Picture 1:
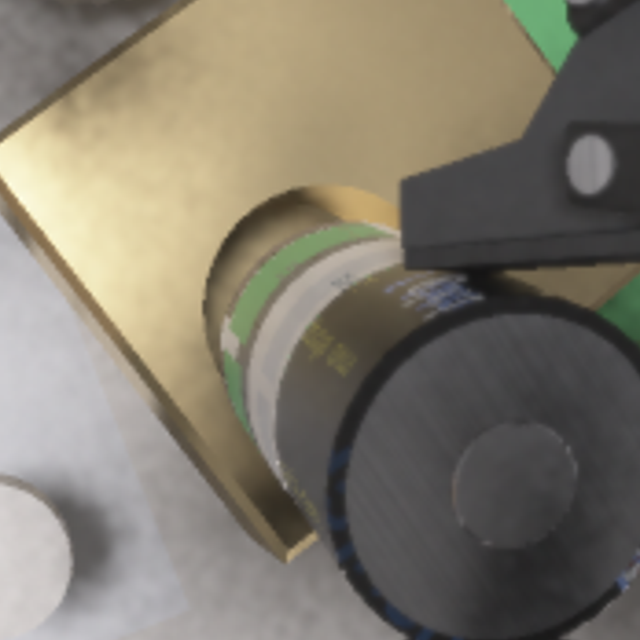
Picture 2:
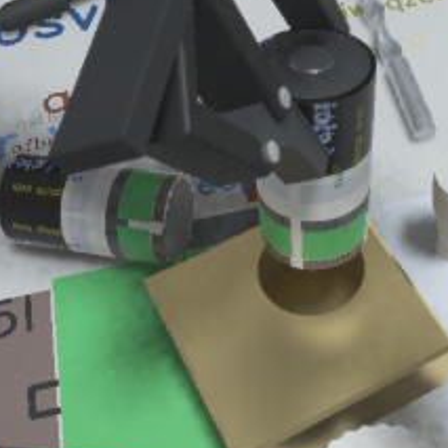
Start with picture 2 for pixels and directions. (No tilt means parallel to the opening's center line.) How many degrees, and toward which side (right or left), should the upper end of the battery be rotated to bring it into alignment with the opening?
2.8° to the left
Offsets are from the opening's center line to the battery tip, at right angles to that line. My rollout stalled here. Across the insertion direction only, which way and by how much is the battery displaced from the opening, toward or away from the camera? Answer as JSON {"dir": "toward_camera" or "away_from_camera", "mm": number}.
{"dir": "away_from_camera", "mm": 4.8}
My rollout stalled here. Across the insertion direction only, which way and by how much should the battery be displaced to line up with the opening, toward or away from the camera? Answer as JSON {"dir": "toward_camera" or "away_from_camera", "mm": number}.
{"dir": "toward_camera", "mm": 4.8}
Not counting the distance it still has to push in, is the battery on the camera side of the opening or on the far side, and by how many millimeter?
On the far side, 4.8 mm.
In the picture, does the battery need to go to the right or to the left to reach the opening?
It needs to go to the left.
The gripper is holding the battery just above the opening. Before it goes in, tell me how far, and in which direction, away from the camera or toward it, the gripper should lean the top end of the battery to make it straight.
10.2 degrees, toward the camera
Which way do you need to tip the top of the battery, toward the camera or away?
toward
